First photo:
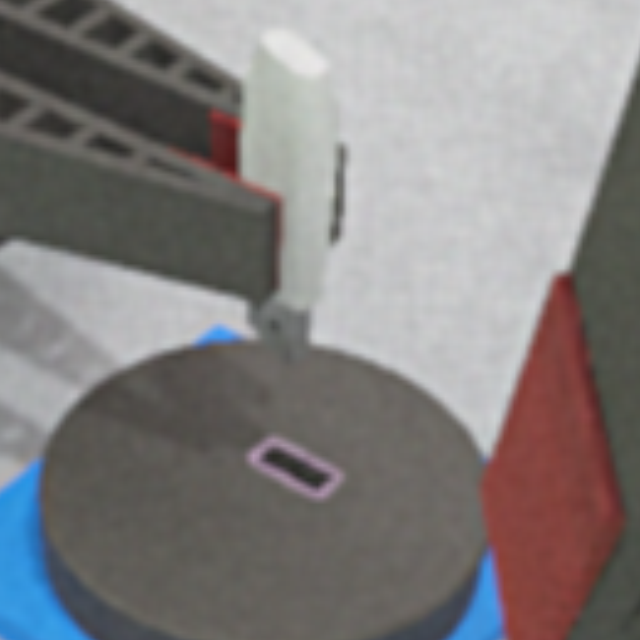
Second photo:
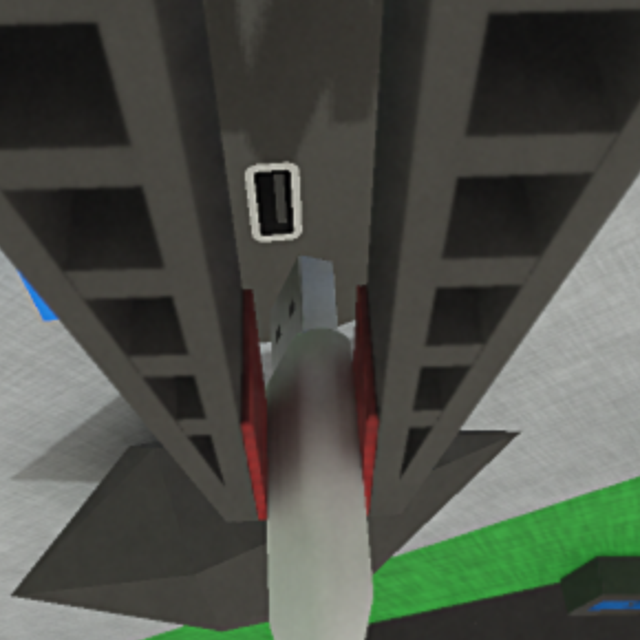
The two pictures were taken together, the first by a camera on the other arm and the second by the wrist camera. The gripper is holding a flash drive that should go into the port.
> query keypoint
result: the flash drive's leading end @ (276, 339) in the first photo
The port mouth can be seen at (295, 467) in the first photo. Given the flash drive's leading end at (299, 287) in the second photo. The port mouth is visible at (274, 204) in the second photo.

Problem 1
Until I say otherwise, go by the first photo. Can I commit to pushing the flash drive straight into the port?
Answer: Not yet. Swing the flash drive's rear end 3° farther from the camera, pivoting on its tip. Turn it 21° counterclockwise, as seen from its rear end. Shift the flash drive 5 mm right and 5 mm closer to the camera. Then guide it straight in.
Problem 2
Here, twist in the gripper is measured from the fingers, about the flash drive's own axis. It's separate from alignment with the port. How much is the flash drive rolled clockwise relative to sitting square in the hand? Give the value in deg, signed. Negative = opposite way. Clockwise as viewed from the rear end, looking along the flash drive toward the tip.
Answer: +21
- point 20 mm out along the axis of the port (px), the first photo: (305, 371)
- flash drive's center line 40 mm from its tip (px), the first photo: (291, 107)
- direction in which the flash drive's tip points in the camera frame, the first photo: [0.01, 0.63, 0.78]
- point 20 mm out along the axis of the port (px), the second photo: (286, 314)
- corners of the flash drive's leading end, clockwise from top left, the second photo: (298, 253), (333, 260), (301, 318), (269, 312)
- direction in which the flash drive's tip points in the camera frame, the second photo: [-0.06, -0.90, 0.43]
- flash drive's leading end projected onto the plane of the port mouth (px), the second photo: (285, 164)
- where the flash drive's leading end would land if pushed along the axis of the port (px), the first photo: (267, 443)
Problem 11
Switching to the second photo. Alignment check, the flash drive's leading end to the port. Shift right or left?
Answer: left
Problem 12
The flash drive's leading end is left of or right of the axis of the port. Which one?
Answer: right
